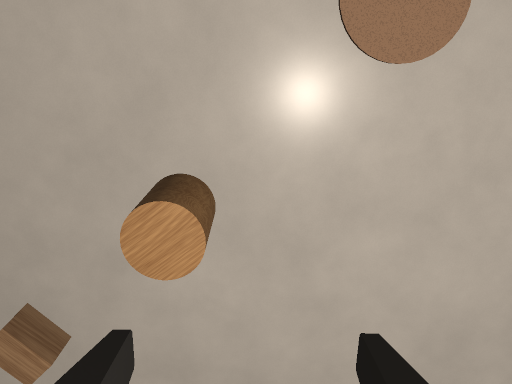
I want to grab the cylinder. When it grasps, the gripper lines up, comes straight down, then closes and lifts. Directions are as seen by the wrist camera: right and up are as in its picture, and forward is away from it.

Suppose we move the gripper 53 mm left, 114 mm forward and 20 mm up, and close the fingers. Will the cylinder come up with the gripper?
Yes.

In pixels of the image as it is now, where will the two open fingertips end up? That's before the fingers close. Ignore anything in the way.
(105, 248) and (232, 250)

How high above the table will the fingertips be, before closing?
44 mm

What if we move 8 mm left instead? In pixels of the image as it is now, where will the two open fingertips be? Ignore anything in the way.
(111, 347) and (335, 350)

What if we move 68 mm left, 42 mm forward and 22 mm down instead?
(17, 358) and (192, 361)

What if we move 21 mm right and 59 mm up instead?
(191, 188) and (415, 192)

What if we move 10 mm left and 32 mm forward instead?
(134, 319) and (317, 322)

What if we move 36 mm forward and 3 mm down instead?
(157, 322) and (337, 325)

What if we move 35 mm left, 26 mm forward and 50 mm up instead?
(70, 208) and (261, 211)
